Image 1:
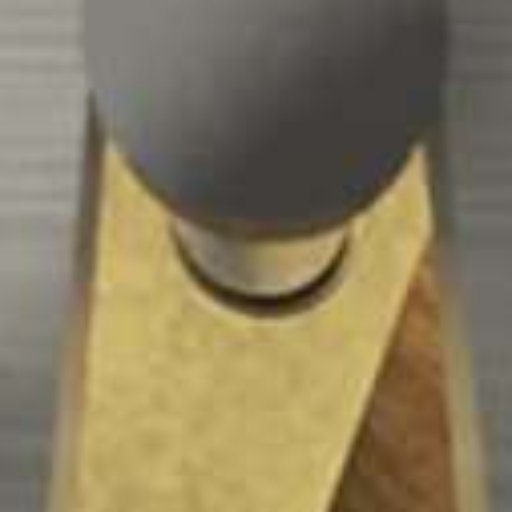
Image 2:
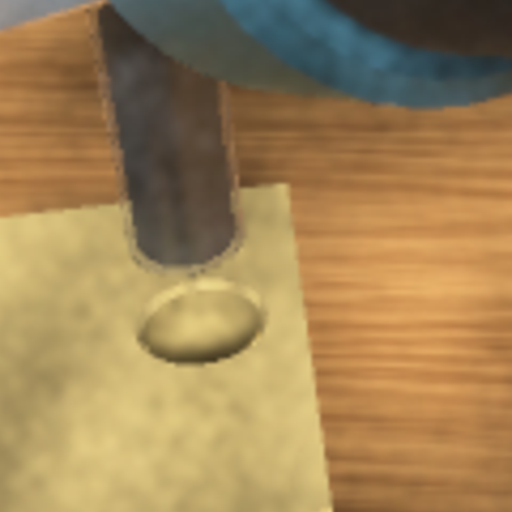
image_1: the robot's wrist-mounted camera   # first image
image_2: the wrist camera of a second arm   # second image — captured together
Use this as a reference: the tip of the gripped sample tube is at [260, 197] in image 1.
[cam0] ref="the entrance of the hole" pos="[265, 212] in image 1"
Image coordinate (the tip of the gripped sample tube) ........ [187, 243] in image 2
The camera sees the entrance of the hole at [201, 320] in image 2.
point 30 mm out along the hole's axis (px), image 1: [265, 174]
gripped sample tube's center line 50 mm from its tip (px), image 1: [261, 113]
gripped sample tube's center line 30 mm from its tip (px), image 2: [164, 93]
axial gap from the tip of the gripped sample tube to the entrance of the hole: 17.6 mm
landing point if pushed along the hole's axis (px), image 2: [199, 323]
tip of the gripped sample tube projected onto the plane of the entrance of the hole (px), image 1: [260, 217]
